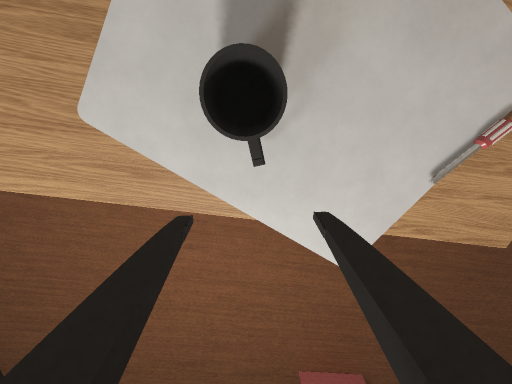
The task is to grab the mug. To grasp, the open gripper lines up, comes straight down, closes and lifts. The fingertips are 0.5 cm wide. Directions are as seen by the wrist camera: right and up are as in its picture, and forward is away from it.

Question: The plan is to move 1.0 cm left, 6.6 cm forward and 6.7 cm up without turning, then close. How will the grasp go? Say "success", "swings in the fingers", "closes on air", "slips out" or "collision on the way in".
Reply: slips out

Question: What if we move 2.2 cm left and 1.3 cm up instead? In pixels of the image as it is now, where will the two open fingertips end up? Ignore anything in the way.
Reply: (155, 196) and (275, 193)

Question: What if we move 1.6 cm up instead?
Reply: (193, 191) and (313, 188)

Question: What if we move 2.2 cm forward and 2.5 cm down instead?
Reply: (203, 250) and (304, 247)

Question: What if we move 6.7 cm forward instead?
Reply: (215, 208) and (292, 206)
